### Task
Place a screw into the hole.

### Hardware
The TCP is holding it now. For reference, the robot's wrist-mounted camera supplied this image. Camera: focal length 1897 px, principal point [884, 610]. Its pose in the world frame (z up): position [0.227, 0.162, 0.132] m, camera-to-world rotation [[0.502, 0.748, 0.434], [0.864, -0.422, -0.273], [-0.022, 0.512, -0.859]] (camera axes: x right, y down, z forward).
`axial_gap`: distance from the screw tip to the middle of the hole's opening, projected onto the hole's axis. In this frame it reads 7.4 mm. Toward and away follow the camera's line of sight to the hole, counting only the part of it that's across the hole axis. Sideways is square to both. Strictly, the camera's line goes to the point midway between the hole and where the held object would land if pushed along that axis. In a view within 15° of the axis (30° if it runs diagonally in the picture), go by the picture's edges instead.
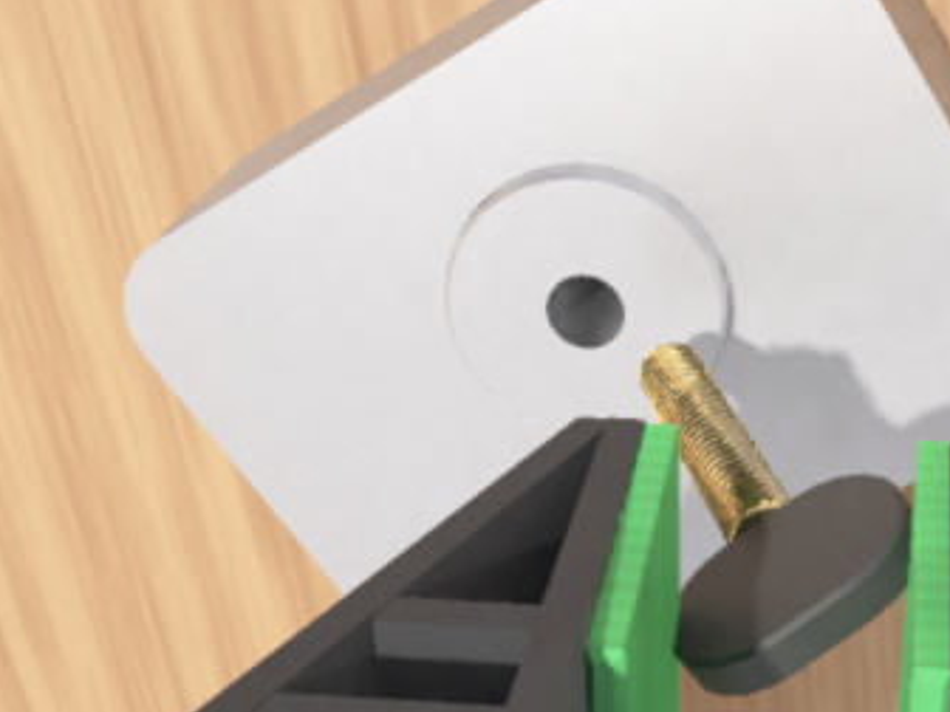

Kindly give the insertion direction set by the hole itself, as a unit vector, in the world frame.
[0.00, 0.00, -1.00]
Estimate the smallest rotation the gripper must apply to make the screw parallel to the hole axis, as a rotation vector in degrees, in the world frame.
[17, -10, 0]
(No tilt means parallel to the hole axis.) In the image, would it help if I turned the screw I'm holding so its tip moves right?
Yes
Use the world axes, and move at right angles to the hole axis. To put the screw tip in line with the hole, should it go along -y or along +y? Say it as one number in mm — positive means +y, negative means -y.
-5.0
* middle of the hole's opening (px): [585, 312]
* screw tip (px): [669, 371]
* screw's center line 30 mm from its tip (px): [814, 616]
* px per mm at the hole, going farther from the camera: 14.5
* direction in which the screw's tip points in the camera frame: [-0.32, -0.49, 0.81]
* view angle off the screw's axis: 26.3°
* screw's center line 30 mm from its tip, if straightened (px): [593, 631]
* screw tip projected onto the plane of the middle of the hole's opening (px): [683, 324]
